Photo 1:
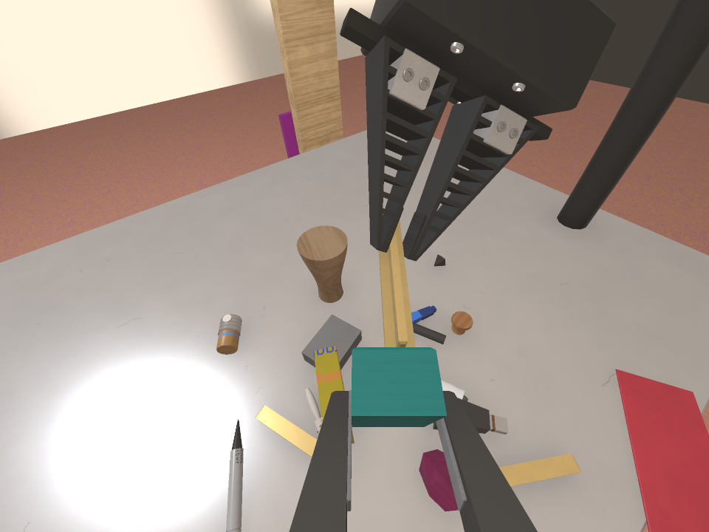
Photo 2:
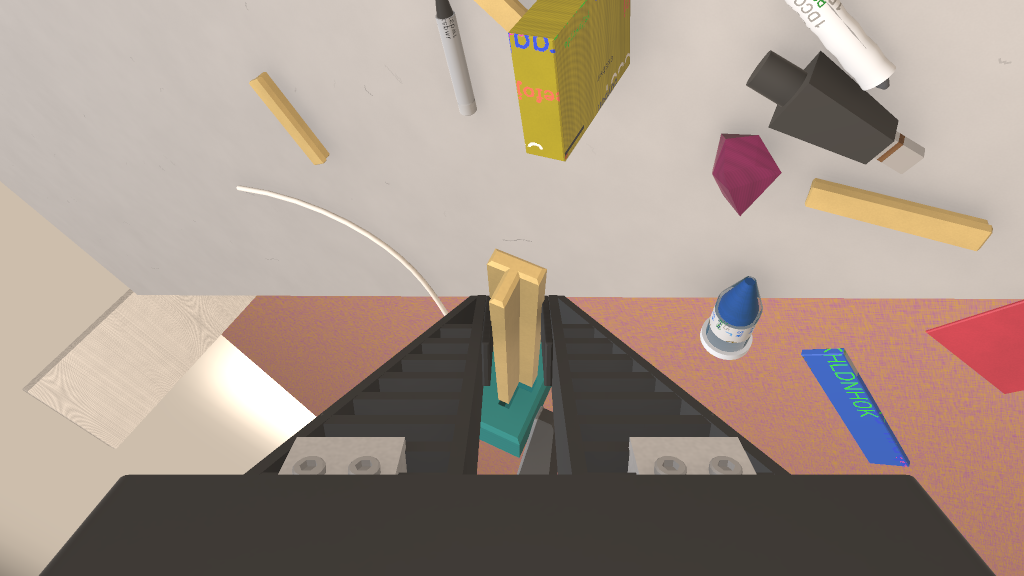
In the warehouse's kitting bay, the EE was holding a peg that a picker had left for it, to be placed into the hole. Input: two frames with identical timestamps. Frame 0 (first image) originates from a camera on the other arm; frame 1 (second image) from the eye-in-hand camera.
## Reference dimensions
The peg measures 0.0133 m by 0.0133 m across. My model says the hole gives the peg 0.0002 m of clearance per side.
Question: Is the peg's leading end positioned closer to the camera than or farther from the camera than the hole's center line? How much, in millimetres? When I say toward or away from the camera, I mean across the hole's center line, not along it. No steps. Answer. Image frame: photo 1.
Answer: 0 mm
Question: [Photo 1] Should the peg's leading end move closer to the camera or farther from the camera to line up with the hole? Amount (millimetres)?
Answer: 0 mm
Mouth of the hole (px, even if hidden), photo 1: (402, 358)
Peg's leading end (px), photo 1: (401, 348)
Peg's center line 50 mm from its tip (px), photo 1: (392, 256)
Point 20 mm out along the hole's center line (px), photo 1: (398, 315)
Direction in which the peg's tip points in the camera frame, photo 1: [0.00, 0.83, -0.56]
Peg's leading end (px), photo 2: (511, 385)
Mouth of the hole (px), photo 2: (511, 389)
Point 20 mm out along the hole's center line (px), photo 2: (511, 370)
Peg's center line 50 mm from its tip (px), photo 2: (510, 329)
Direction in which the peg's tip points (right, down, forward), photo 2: [0.00, 0.46, 0.89]
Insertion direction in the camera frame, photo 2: [0.00, 0.46, 0.89]
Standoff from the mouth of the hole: 4 mm
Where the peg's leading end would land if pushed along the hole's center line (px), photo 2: (511, 388)
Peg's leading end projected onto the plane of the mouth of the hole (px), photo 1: (402, 358)
